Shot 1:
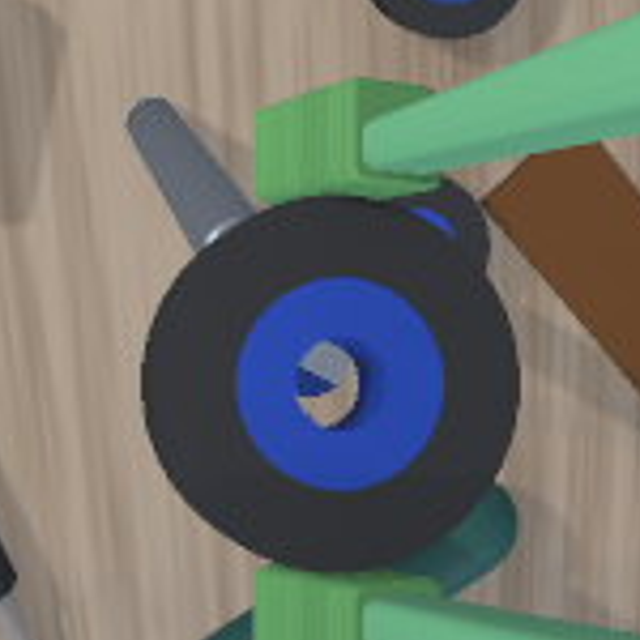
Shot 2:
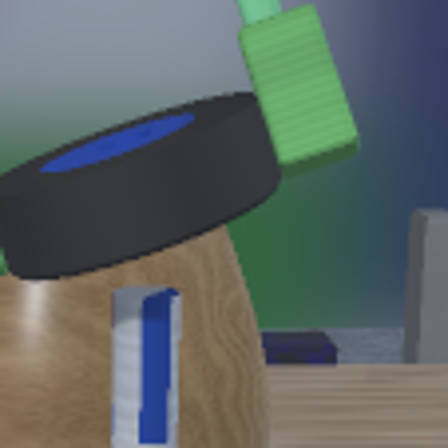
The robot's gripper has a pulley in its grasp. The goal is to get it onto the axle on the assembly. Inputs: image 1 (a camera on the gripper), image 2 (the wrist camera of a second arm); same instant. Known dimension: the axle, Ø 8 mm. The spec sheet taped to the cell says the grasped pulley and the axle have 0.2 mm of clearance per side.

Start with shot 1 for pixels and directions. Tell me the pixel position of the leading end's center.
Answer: [316, 384]
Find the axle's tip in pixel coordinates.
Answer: [312, 360]
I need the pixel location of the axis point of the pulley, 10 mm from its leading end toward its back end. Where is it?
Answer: [340, 384]
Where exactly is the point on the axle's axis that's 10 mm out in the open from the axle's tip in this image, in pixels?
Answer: [335, 394]
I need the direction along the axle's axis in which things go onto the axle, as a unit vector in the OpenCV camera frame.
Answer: [-0.18, -0.34, 0.92]
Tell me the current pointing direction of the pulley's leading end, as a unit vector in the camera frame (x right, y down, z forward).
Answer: [-0.17, 0.00, 0.98]
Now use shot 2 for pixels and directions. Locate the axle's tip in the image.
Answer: [147, 292]
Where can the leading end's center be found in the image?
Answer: [146, 228]
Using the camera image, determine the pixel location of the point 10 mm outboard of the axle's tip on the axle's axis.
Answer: [148, 208]
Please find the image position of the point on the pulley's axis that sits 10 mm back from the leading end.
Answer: [118, 148]
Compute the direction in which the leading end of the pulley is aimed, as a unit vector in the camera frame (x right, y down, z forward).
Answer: [0.34, 0.92, 0.21]
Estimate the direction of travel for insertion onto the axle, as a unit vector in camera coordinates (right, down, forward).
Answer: [0.00, 0.97, 0.23]
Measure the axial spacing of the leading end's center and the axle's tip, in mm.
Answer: 7.9
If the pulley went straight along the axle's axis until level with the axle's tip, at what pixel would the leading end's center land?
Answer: [144, 294]
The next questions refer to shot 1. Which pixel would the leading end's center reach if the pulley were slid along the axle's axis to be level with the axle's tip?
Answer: [299, 357]
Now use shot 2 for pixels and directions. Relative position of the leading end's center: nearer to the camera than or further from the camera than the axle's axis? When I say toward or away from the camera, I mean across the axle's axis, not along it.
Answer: Nearer
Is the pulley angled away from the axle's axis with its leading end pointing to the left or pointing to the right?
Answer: Right
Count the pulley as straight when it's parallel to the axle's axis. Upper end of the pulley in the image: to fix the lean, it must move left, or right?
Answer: right
